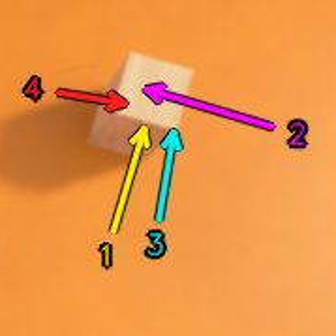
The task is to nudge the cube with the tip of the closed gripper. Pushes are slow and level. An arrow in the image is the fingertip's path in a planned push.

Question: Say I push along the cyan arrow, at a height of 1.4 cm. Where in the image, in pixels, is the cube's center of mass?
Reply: (138, 108)

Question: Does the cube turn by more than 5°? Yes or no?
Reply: Yes
